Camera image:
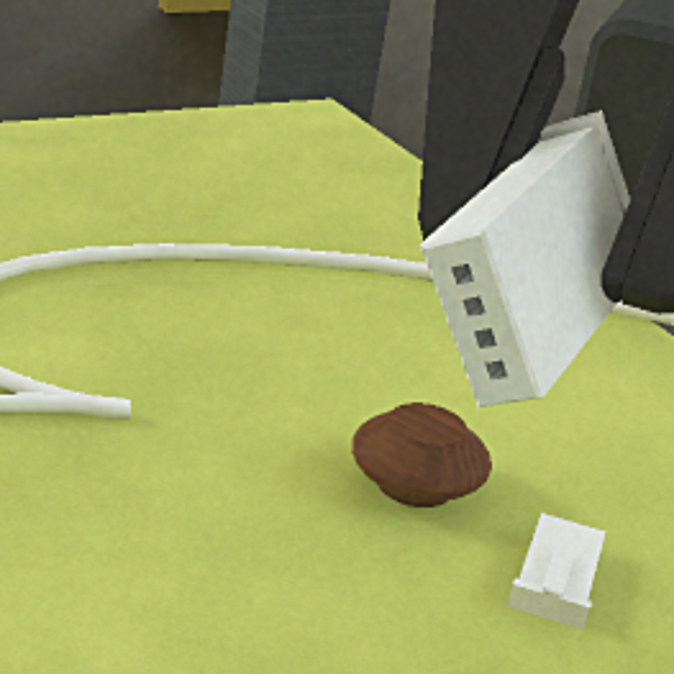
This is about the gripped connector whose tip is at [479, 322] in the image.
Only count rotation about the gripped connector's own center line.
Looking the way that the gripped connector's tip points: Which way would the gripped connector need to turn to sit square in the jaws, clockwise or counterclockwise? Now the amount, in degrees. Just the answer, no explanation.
31° counterclockwise

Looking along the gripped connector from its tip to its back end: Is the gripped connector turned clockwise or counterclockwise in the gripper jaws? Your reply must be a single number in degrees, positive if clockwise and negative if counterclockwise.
-31

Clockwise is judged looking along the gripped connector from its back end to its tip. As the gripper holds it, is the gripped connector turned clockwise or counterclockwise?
Clockwise

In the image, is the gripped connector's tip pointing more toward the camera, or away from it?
Toward

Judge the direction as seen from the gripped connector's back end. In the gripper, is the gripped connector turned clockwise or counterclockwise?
Clockwise
